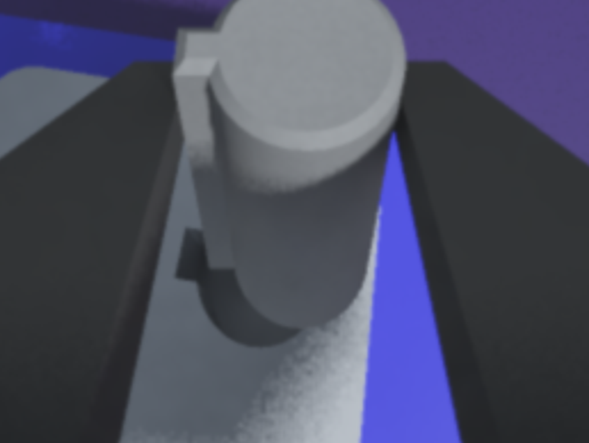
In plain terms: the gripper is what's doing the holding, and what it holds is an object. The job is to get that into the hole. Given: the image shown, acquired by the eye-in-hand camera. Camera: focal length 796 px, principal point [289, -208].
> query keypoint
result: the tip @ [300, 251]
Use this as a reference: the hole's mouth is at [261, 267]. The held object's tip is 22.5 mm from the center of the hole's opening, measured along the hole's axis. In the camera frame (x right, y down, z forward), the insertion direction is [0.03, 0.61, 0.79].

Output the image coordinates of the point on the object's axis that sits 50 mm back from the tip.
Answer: [305, 59]
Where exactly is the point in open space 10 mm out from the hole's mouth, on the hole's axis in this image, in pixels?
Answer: [257, 258]
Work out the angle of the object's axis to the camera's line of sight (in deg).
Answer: 18.4 degrees
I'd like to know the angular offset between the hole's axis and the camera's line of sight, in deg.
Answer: 7.6 degrees
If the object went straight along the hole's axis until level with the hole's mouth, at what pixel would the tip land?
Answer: [303, 273]
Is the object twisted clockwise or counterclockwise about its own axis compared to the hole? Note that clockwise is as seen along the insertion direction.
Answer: Counterclockwise
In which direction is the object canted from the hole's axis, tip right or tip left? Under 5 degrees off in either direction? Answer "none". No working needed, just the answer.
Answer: none
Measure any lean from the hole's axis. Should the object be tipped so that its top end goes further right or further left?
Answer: left
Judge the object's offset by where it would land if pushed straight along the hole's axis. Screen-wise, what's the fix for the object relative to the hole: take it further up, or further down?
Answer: Take it further up on the screen.
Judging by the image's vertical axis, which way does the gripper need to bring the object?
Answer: Up
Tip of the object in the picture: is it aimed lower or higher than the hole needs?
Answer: lower
